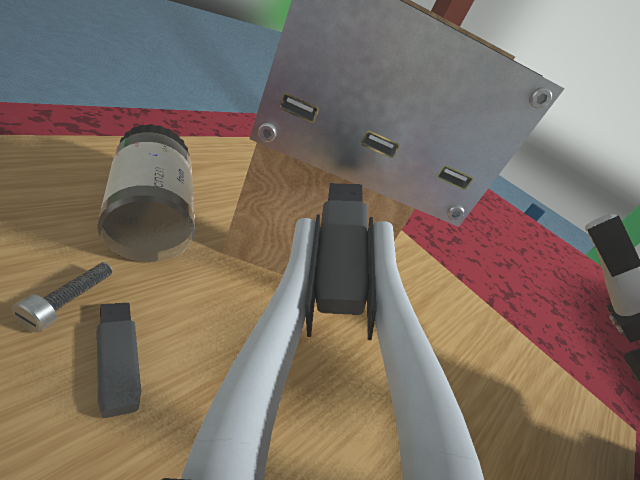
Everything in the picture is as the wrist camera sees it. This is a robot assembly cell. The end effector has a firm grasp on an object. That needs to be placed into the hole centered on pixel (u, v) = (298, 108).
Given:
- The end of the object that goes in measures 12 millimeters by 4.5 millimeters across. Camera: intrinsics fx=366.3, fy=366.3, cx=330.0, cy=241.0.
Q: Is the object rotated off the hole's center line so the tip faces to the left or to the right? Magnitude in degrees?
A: 2° left
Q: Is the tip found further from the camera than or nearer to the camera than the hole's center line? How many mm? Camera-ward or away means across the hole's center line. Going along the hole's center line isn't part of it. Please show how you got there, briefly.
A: Tip at (345,188), hole at (298,108)
Gap along the axis ≈ 9.4 mm
Pushed straight in, it lands at (346,177)
Its miss has a component of 57.9 px further from the camera
Scale that way ≈ 2.61 px/mm
Offset = 57.9 / 2.61 = 22.2 mm
Answer: 22.2 mm further
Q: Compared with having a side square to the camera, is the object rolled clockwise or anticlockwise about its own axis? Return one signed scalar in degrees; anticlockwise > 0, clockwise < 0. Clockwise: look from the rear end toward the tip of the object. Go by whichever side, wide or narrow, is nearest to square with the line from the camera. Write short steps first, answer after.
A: Across its tip, its midline runs from (329,187) to (362,188)
Square to the camera, that would run from (329,187) to (362,188)
So it's rolled about 0°
Answer: 0
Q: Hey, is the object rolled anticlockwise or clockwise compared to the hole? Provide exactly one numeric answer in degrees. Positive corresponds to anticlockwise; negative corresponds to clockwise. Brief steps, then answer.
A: Across its tip, its midline runs from (329,187) to (362,188)
Matched to the hole, that would run from (330,182) to (360,193)
So it's rolled about 22° anticlockwise
Answer: 22
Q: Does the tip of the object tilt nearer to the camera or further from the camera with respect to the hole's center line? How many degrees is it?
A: 9° nearer
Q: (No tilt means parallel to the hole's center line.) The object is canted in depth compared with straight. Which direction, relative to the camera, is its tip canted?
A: Toward the camera
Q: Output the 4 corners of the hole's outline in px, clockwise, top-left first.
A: (284,94), (317,109), (312,121), (280,107)
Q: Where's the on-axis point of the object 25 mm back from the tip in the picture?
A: (343,235)
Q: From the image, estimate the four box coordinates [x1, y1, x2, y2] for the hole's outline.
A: [280, 94, 317, 121]
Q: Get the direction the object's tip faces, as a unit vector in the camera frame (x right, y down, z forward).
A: [0.06, -0.70, 0.71]
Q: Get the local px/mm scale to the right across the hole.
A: 2.9
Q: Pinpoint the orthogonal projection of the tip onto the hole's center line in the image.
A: (295,116)
